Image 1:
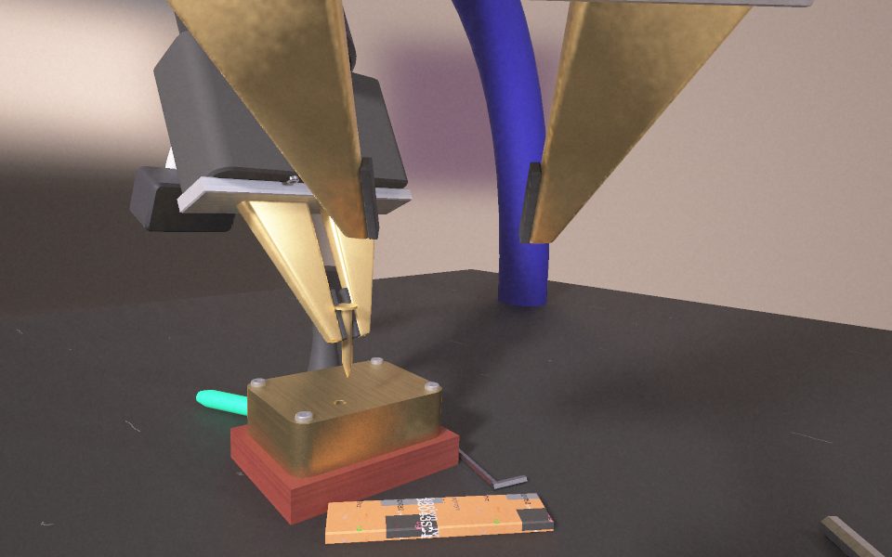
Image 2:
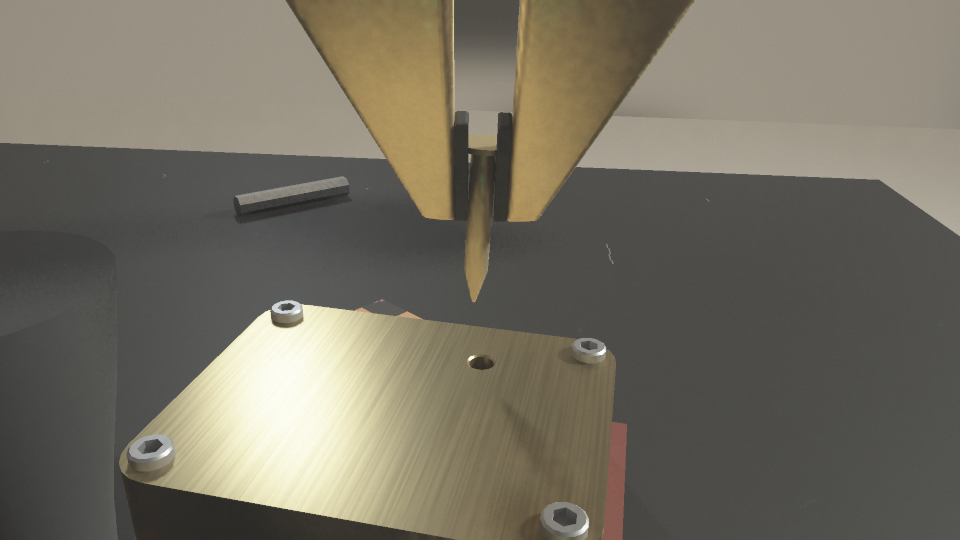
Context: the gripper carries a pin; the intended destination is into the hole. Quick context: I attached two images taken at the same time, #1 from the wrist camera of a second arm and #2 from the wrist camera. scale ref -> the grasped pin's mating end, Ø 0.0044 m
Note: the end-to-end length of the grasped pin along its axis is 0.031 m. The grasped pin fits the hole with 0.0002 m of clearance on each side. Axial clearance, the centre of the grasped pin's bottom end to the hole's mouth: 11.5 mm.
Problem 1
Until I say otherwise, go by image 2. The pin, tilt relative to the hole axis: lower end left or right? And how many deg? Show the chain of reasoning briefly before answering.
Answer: Lower end at [473, 301]
30 mm back along its center line: [484, 146]
If it were straight, that would be at [477, 145]
The difference has a component of 6.8 px right
At about 5.84 px/mm, that's 6.8 / 5.84 = 1.2 mm
Its tail end leans asin(1.2 / 30) = 2° that way, so its lower end points left
Answer: Left, 2°
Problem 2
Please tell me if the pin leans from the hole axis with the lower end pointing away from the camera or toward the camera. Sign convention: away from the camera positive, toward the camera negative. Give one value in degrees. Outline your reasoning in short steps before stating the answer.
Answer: If it were straight, the pin would be seen about 63° from end-on
It's seen about 62° from end-on
Its tail end leans 63 - 62 = 1° toward the camera, so its lower end points away from the camera
Answer: 1
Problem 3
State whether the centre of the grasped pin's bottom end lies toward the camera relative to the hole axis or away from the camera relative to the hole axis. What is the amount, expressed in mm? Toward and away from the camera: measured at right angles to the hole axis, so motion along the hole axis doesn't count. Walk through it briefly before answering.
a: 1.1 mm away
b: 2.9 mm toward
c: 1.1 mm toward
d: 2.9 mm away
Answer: Image 2: lower end at [473, 301], hole at [481, 362]
Image 1: lower end at [347, 377], hole at [339, 402]
Let g be the gap along the axis, d the offset away from image 2's camera, and s the offset to the right in image 2
s ≈ -1.8 mm
In image 2 it looks 11.3 mm out along the axis: 0.85 g + 0.53 d = 11.3
In image 1 it looks 10.3 mm out along the axis: 0.93 g - 0.27 d - 0.23 s = 10.3
Solving: g = 11.5 mm, d = 2.9 mm
Answer: d
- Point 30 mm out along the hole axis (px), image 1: [340, 333]
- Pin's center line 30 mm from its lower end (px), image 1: [346, 307]
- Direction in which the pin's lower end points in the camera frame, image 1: [-0.01, 0.99, 0.16]
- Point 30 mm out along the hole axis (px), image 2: [485, 215]
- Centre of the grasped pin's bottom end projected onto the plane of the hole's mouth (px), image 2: [472, 353]
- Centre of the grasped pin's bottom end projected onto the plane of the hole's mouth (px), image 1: [347, 403]
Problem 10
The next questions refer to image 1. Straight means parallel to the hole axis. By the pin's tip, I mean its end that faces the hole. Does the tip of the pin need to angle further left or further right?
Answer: Further left
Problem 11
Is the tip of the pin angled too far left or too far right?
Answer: Too far right
